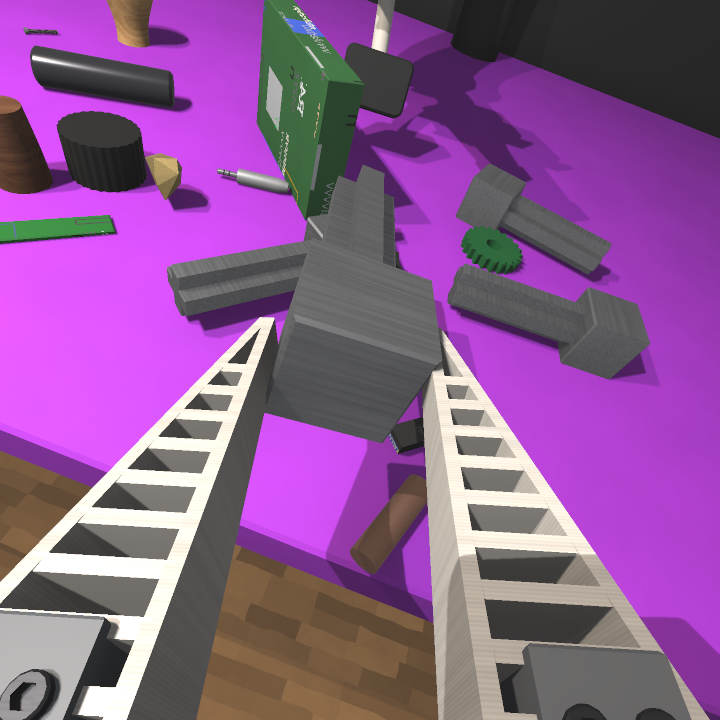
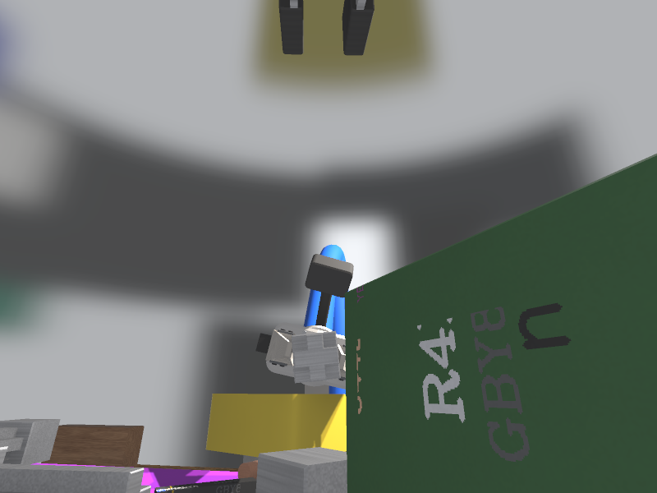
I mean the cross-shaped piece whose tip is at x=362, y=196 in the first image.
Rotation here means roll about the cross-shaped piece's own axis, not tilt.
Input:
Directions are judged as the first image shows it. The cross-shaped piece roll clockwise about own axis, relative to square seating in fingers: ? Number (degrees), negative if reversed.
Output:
18

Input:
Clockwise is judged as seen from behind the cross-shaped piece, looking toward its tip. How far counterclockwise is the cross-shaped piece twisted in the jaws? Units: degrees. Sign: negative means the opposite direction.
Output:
-18
